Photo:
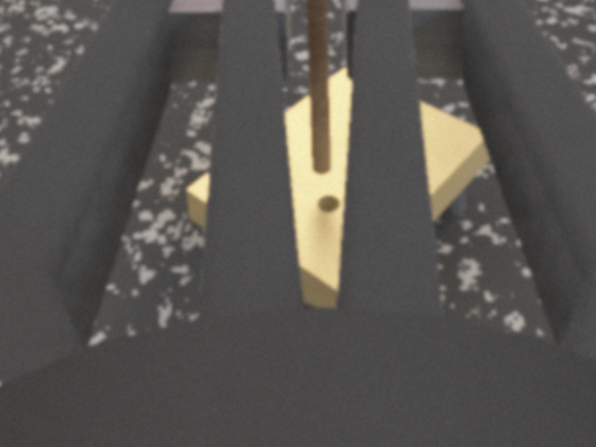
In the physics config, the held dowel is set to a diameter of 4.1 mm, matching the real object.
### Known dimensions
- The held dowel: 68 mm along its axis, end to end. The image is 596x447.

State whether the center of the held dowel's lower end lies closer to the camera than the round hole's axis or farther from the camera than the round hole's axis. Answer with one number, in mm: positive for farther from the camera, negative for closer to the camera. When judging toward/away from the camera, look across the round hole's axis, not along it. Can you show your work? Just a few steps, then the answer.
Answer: Tip at (321, 169), round hole at (328, 203)
Gap along the axis ≈ 4.8 mm
Pushed straight in, it lands at (322, 188)
Its miss has a component of 15.0 px farther from the camera
Scale that way ≈ 3.61 px/mm
Offset = 15.0 / 3.61 = 4.2 mm
=> 4.2

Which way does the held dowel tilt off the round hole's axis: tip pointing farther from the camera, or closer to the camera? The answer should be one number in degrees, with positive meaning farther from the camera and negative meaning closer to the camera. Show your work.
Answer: Tip at (321, 169)
30 mm back along its center line: (317, 42)
If it were straight, that would be at (316, 42)
The difference has a component of 0.1 px closer to the camera
At about 2.92 px/mm, that's 0.1 / 2.92 = 0.0 mm
Its tail end leans asin(0.0 / 30) = 0° that way
=> 0

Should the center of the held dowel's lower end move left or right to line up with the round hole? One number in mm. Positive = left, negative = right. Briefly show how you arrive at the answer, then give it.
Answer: Tip at (321, 169), round hole at (328, 203)
Gap along the axis ≈ 4.8 mm
Pushed straight in, it lands at (322, 188)
Its miss has a component of 5.6 px left
Scale that way ≈ 4.89 px/mm
Offset = 5.6 / 4.89 = 1.1 mm
=> -1.1
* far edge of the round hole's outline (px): (328, 194)
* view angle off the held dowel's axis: 49 degrees
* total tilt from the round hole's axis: 0 degrees
